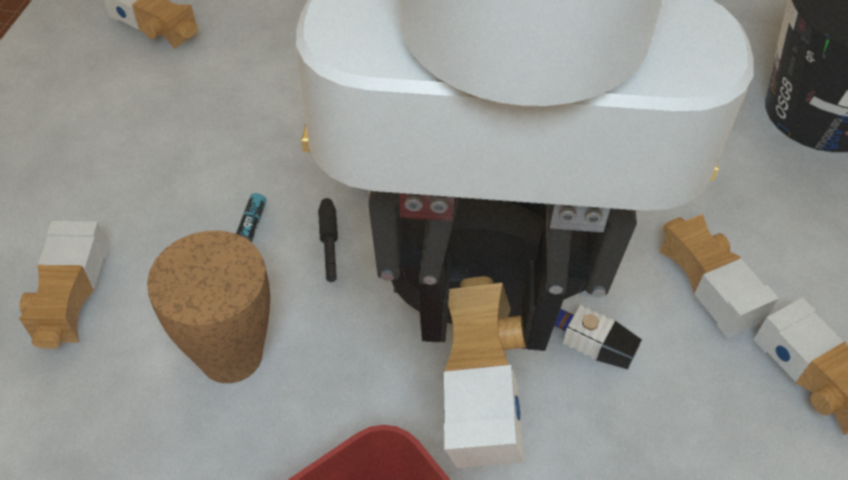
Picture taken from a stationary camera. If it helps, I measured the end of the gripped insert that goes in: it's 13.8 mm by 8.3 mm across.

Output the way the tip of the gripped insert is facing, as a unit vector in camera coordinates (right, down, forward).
[-0.01, -0.85, 0.53]
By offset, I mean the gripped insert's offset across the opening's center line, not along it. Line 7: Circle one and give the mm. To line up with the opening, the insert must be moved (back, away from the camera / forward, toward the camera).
Back, away from the camera, 1.2 mm
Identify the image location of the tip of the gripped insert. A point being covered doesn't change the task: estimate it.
(476, 282)
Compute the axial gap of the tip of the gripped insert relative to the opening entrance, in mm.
4.6 mm
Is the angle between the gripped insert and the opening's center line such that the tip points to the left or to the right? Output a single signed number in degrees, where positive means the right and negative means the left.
-5.3
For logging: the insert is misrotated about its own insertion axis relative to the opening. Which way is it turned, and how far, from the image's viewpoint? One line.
counterclockwise 13.7 degrees
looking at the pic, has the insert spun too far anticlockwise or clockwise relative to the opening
anticlockwise
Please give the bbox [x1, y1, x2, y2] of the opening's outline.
[429, 264, 466, 280]
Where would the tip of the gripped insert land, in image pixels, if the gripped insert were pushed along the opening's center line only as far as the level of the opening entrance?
(476, 273)
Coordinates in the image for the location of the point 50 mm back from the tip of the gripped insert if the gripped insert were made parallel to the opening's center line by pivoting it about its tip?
(470, 391)
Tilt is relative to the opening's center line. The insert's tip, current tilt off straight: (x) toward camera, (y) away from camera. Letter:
x
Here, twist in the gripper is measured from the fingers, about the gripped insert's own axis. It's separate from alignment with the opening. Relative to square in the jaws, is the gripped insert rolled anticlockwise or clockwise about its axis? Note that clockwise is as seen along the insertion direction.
anticlockwise
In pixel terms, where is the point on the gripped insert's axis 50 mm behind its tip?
(482, 397)
